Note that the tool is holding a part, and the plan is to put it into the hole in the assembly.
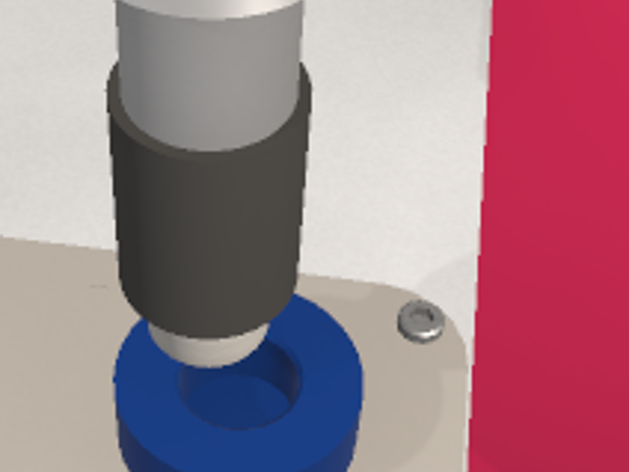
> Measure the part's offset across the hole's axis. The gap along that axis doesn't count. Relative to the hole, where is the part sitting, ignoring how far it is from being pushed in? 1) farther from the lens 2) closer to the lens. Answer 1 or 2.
1
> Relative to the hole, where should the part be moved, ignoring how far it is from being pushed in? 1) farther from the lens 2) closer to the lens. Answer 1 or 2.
2
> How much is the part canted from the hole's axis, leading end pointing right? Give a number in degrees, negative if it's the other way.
0
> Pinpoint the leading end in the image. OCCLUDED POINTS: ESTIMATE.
(208, 321)
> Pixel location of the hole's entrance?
(238, 376)
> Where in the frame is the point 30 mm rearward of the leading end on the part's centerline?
(209, 82)
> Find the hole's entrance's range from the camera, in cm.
14.0 cm
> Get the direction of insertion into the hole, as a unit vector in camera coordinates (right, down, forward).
[-0.01, 0.63, 0.78]
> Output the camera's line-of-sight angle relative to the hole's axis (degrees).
37°
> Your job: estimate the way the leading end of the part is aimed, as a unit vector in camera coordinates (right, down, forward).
[-0.01, 0.63, 0.78]
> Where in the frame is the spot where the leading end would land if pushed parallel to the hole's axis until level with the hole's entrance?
(207, 368)
